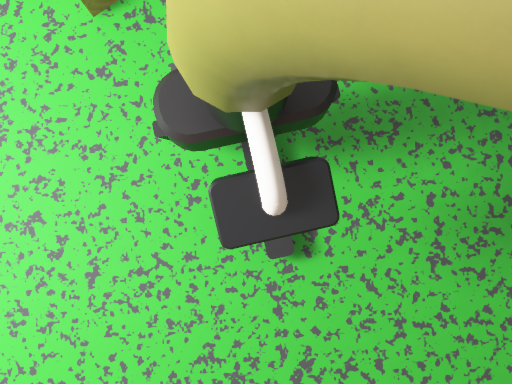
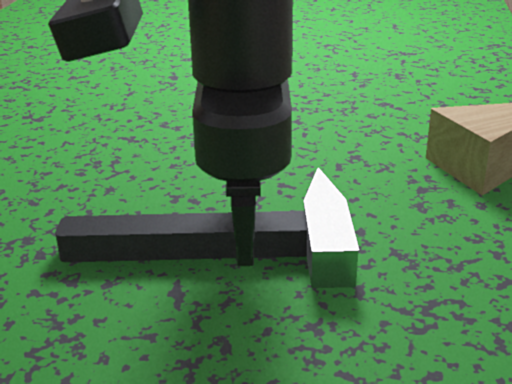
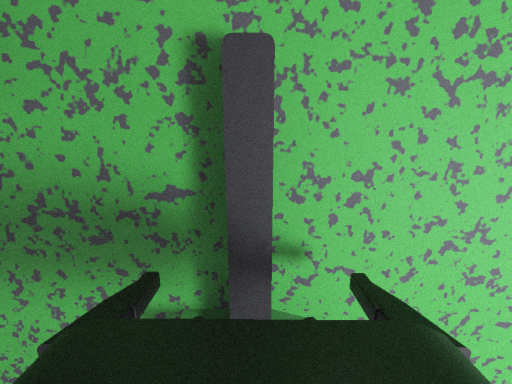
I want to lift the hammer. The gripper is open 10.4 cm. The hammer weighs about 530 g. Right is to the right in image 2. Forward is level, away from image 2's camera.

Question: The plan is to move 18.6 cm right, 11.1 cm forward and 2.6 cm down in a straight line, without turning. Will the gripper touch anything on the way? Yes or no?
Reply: Yes
